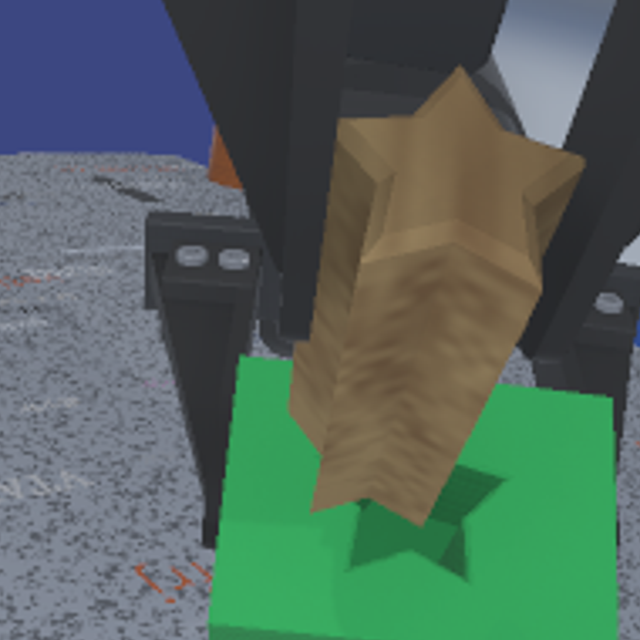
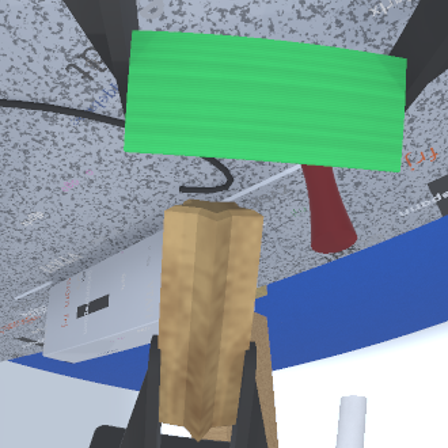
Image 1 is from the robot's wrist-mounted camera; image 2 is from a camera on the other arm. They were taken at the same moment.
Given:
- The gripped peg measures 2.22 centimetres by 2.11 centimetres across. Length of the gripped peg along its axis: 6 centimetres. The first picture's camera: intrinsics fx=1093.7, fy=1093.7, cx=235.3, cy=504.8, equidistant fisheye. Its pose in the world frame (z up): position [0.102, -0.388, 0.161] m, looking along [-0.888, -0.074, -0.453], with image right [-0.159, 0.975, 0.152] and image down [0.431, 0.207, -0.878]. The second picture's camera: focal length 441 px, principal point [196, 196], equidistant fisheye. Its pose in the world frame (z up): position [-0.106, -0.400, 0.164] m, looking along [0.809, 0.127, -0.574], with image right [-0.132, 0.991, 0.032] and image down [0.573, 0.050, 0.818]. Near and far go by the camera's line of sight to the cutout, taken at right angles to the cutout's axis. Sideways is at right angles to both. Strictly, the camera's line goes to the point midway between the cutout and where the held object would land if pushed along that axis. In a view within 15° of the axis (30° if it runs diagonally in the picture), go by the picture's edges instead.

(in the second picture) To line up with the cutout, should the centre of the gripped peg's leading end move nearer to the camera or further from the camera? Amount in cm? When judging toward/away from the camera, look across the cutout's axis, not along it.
further, 0.1 cm

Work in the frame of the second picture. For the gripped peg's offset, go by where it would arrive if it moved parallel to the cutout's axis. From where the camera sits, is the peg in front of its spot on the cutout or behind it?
in front

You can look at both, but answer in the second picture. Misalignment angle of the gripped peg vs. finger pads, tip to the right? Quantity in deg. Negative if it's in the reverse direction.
0

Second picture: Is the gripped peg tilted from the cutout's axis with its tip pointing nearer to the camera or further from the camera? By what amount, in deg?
nearer, 2°

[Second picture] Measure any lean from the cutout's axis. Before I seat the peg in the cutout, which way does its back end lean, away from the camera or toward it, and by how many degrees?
Away from the camera, by 2 degrees.

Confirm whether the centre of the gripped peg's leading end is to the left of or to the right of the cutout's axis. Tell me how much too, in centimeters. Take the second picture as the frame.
left, 0.7 cm
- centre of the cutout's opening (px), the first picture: [413, 495]
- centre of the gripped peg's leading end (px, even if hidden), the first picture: [371, 452]
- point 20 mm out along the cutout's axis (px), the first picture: [439, 433]
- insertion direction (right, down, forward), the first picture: [-0.01, 0.36, 0.93]
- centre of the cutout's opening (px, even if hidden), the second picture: [248, 157]
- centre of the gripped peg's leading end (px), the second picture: [213, 205]
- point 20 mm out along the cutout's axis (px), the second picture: [241, 243]
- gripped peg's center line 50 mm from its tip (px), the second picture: [199, 391]
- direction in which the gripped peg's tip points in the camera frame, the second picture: [0.07, -0.99, -0.16]
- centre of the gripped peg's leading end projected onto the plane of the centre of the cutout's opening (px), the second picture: [217, 155]
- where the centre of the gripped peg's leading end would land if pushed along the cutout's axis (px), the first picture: [361, 486]
